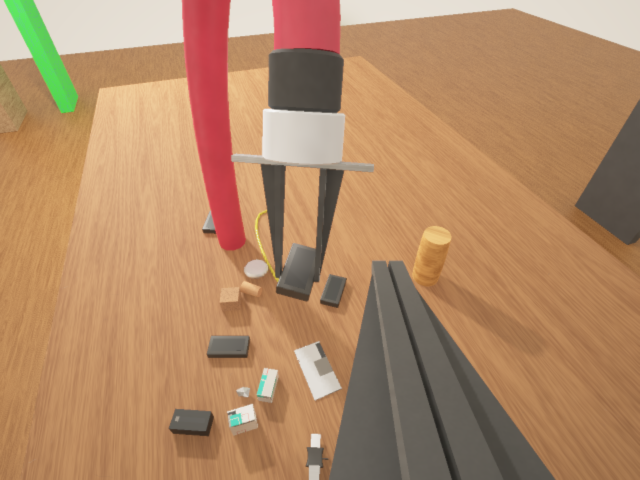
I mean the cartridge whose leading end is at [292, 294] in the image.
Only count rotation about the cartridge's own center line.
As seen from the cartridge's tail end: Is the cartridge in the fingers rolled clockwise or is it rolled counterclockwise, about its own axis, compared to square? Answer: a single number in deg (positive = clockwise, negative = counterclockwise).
-9
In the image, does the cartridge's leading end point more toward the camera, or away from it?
toward
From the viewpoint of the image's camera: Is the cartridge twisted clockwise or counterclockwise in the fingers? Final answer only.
clockwise
